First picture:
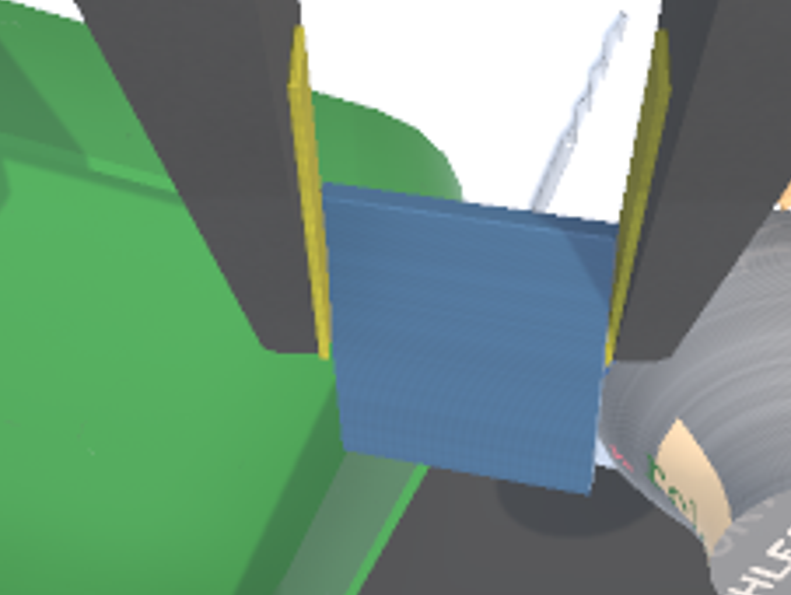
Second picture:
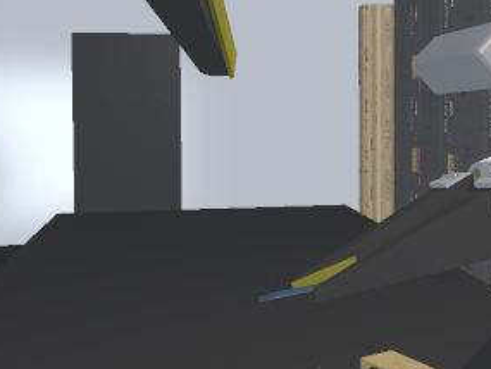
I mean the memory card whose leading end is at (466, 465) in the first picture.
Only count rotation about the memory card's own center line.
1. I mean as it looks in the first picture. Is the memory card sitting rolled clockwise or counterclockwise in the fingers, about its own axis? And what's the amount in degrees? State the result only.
13° clockwise

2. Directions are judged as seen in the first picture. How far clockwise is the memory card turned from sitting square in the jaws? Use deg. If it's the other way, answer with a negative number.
+13

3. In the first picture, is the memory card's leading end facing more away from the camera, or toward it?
away

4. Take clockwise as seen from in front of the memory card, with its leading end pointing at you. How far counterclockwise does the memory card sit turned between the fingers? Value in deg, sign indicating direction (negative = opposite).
+13
